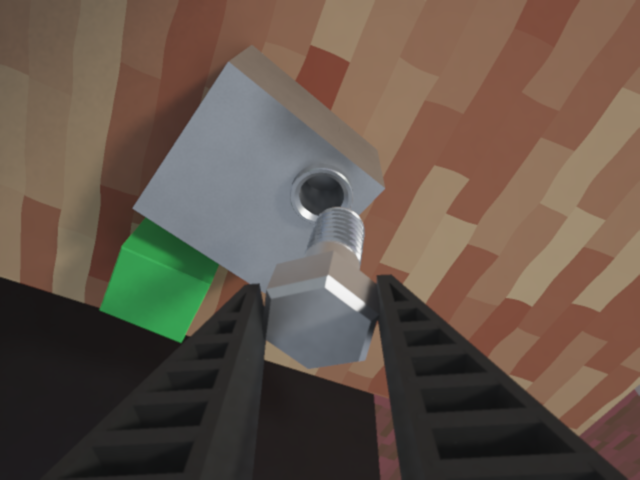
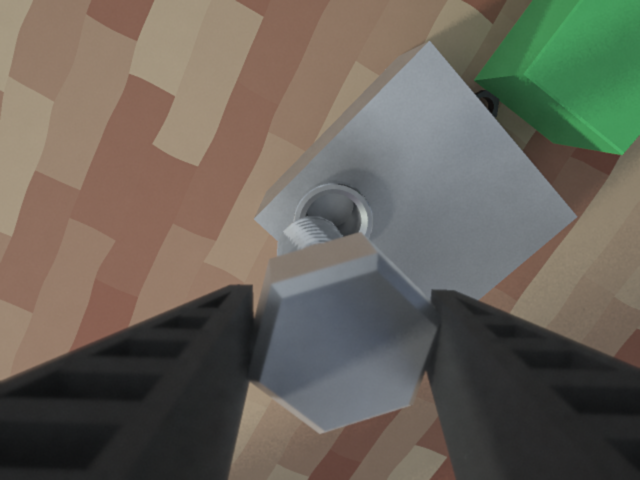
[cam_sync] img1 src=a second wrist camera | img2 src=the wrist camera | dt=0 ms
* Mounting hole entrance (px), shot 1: [321, 198]
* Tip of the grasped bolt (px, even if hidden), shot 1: [339, 228]
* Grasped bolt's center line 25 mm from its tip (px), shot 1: [331, 264]
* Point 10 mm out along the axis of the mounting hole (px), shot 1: [320, 208]
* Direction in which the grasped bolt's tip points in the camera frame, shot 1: [0.15, -0.52, 0.84]
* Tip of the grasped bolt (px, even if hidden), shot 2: [310, 248]
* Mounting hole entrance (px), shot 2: [333, 223]
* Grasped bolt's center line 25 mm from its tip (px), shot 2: [322, 281]
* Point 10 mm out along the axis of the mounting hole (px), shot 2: [335, 230]
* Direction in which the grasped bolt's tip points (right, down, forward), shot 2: [-0.13, -0.30, 0.95]
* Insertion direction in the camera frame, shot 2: [-0.03, -0.30, 0.95]
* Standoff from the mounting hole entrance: 28 mm
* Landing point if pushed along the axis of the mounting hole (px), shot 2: [310, 222]
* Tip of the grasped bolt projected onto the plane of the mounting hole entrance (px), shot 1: [339, 197]
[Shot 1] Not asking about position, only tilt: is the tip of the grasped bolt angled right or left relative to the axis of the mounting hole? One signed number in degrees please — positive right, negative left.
6.1
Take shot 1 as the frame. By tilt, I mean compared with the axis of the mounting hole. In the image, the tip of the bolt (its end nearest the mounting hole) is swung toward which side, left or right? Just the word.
right
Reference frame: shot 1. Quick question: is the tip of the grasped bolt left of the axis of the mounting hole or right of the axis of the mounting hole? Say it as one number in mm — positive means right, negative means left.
8
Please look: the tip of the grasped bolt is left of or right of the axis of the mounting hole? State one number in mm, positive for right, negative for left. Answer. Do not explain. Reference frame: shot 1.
8
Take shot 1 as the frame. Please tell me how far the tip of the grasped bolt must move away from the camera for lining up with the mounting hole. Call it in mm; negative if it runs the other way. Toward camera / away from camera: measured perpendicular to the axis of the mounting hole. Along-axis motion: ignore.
1
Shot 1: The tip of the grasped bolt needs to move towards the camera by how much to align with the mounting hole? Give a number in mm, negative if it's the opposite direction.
-1
